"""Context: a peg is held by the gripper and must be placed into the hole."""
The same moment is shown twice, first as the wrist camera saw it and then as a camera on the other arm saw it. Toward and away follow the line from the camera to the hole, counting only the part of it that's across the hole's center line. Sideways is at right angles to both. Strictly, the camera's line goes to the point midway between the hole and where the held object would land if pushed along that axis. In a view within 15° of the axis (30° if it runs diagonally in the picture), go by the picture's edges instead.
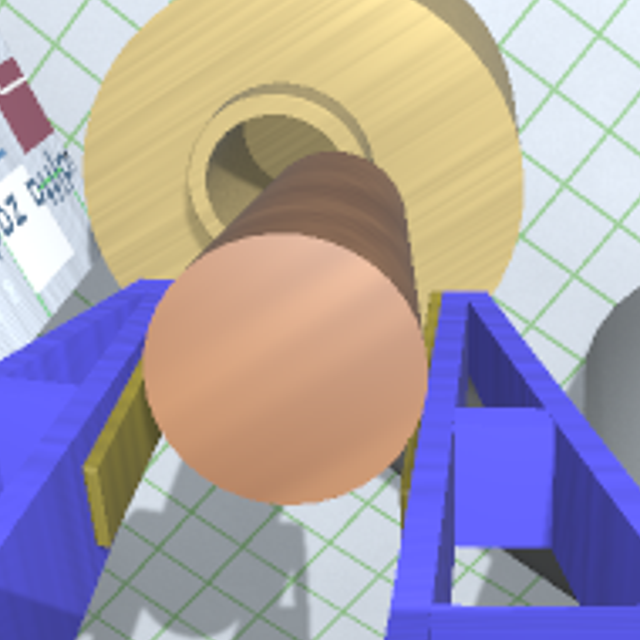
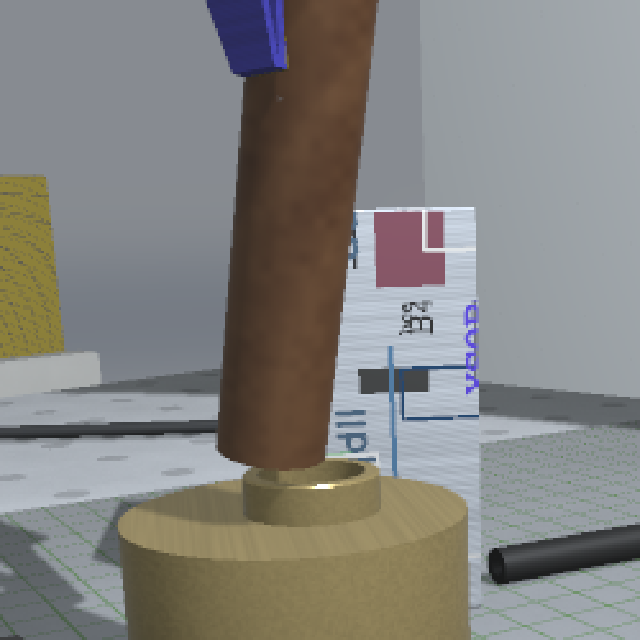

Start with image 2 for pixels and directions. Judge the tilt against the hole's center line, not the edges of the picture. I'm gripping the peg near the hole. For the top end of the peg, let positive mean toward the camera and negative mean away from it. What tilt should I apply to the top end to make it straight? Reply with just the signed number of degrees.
-9
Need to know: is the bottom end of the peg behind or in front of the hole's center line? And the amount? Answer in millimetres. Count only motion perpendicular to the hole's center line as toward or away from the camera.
5.5 mm in front
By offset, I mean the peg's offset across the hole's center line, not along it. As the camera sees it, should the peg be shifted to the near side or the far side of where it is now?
the far side
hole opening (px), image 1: (277, 184)
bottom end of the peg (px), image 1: (333, 223)
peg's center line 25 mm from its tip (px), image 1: (324, 251)
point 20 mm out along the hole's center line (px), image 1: (251, 234)
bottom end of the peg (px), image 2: (271, 450)
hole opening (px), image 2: (311, 471)
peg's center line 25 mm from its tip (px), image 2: (284, 307)
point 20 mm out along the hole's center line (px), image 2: (305, 358)
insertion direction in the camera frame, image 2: [0.02, 0.97, 0.25]
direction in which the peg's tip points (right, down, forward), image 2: [-0.15, 0.91, 0.38]
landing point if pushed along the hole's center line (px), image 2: (272, 479)
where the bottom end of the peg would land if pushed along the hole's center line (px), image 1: (337, 210)
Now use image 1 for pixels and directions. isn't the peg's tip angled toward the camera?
no
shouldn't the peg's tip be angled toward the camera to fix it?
yes
